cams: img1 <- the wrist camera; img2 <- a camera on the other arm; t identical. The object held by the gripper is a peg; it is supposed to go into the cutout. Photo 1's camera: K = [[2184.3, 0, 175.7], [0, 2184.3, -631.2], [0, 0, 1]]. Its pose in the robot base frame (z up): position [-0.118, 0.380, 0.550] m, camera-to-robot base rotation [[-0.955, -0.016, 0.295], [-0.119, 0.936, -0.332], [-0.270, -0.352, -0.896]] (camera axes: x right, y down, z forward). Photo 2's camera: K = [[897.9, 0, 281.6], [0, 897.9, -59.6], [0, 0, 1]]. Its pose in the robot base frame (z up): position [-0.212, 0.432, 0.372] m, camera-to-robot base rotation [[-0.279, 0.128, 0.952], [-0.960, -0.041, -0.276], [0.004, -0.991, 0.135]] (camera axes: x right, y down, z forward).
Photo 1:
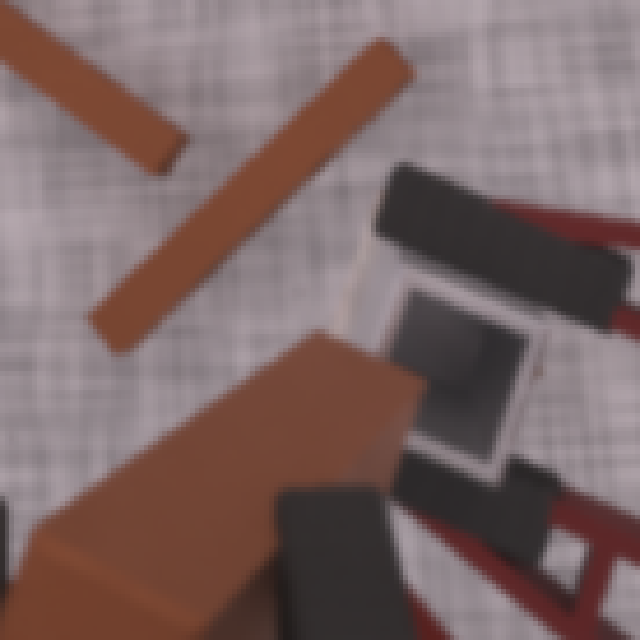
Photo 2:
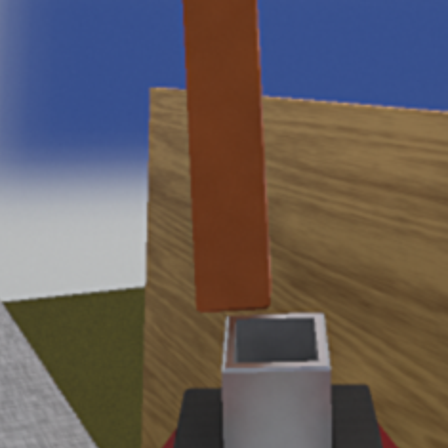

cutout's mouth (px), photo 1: (449, 374)
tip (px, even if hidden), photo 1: (352, 411)
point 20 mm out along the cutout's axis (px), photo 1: (463, 419)
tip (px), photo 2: (235, 300)
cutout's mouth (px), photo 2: (275, 339)
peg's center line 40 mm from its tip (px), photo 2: (222, 30)
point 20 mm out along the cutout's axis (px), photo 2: (273, 201)
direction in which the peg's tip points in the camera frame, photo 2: [0.05, 1.00, -0.07]
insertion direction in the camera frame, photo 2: [0.02, 0.99, 0.10]
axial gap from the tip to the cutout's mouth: 2 mm
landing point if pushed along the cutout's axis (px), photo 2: (235, 313)
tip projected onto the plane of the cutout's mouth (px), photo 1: (352, 407)
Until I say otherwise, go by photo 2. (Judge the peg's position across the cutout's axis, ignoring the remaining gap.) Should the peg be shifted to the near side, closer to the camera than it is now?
Yes
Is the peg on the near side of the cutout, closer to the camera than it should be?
No
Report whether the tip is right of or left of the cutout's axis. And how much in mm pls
left, 6 mm
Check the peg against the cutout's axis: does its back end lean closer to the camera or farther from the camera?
farther
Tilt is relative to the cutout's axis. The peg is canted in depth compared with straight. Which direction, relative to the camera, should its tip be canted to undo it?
Away from the camera
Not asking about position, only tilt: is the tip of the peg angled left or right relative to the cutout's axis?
right
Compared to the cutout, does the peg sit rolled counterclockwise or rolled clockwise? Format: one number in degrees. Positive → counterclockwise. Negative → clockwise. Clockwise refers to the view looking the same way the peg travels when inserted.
-1
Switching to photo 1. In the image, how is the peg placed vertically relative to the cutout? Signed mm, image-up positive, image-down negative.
-3 mm
